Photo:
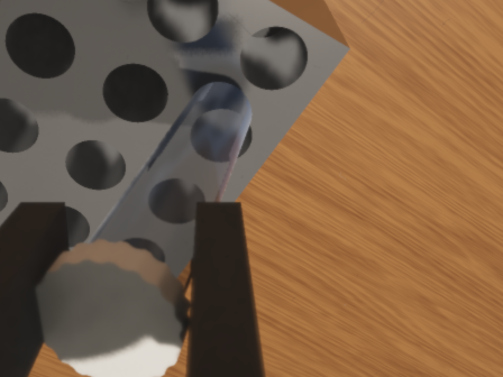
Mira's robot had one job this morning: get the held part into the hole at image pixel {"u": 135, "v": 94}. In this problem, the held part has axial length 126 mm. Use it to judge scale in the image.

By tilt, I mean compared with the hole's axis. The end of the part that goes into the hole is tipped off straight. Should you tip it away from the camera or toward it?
toward
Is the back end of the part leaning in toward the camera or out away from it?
toward
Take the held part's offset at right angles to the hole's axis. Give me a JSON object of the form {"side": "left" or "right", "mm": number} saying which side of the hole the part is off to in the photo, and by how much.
{"side": "right", "mm": 34.1}
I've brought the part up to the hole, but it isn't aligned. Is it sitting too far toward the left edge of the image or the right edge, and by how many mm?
The right edge, 34.1 mm
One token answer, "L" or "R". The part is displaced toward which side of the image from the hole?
R
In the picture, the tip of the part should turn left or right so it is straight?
left
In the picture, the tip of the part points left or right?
right
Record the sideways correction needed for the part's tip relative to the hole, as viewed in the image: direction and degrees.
Left, 12°
